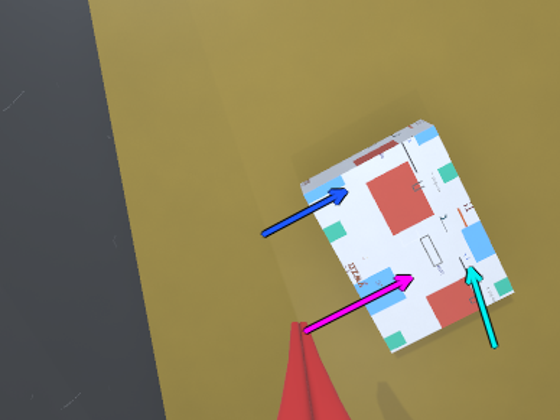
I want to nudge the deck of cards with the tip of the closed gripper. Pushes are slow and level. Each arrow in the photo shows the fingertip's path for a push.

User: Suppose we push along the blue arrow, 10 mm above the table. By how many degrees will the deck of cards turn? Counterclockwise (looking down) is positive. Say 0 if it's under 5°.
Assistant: -16
